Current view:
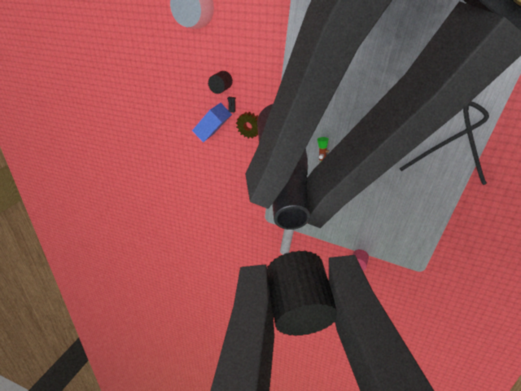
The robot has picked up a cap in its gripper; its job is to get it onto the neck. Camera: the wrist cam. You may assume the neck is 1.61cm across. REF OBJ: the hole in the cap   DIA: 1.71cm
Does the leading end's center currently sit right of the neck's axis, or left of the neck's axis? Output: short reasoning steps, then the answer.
Leading end at (294, 268), neck at (292, 218)
Gap along the axis ≈ 25.0 mm
Pushed straight on, it lands at (287, 219)
Its miss has a component of 4.4 px left
Scale that way ≈ 2.32 px/mm
Offset = 4.4 / 2.32 = 1.9 mm
=> left

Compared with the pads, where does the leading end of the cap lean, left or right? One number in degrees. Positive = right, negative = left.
-5

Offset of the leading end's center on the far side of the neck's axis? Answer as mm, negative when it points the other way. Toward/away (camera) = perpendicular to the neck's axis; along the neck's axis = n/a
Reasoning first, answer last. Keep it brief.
Leading end at (294, 268), neck at (292, 218)
Gap along the axis ≈ 25.0 mm
Pushed straight on, it lands at (287, 219)
Its miss has a component of 0.0 px away from the camera
Scale that way ≈ 1.5 px/mm
Offset = 0.0 / 1.5 = 0.0 mm
=> 0.0

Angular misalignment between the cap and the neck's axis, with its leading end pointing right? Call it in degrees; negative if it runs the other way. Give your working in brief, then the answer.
Leading end at (294, 268)
20 mm back along its center line: (305, 316)
If it were straight, that would be at (300, 317)
The difference has a component of 5.2 px right
At about 2.88 px/mm, that's 5.2 / 2.88 = 1.8 mm
Its back end leans asin(1.8 / 20) = 5° that way, so its leading end points left
=> -5

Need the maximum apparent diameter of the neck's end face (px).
37 px

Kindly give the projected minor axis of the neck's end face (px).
24 px

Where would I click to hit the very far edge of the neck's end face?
(293, 230)

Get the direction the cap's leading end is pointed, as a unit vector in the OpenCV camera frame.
[-0.14, -0.70, 0.70]

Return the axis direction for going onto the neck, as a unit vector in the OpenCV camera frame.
[-0.05, -0.71, 0.70]

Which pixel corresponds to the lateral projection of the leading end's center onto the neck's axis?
(299, 267)

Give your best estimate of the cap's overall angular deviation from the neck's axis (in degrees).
5°
